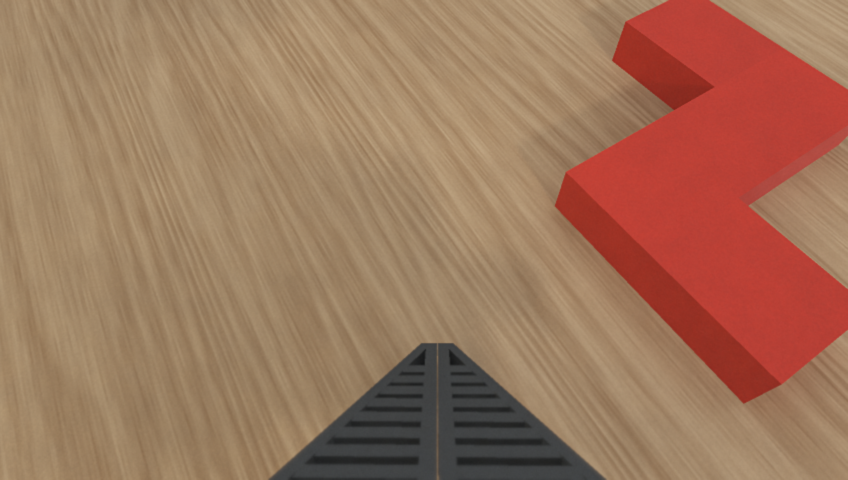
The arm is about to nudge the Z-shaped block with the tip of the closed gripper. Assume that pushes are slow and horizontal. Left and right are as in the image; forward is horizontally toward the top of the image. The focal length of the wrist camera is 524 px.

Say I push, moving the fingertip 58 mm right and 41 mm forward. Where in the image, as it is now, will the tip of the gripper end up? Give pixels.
(658, 201)

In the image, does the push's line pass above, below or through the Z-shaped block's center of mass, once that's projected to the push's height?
Through it

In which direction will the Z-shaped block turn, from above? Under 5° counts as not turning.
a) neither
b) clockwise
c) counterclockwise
a
